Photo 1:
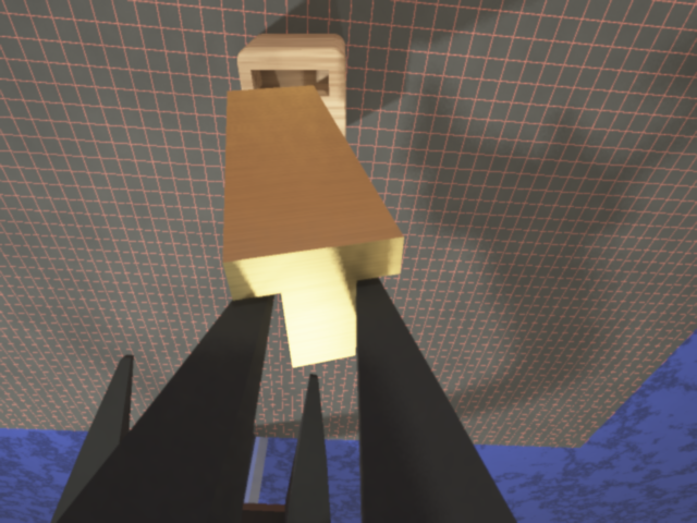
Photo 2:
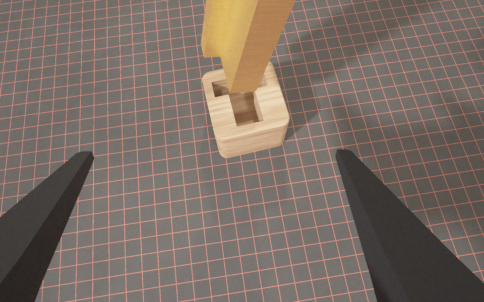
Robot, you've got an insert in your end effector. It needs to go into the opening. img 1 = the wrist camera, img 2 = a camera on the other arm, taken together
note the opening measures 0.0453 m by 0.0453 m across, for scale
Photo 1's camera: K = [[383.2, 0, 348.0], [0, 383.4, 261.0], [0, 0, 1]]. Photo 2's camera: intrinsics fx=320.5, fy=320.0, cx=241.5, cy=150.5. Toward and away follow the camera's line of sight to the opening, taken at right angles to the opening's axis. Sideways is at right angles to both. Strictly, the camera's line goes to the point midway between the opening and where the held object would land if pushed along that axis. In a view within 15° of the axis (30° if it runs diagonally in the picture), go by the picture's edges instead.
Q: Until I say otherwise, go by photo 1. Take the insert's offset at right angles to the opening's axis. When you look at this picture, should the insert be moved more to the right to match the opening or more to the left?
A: right

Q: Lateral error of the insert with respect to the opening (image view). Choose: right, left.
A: Left

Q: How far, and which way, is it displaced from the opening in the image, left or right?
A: 4.8 mm left

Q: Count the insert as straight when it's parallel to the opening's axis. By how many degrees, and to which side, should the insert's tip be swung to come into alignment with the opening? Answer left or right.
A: 12 degrees, right

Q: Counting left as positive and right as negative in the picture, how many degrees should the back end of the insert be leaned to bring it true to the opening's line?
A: 12°

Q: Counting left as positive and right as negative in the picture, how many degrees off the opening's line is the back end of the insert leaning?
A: -12°
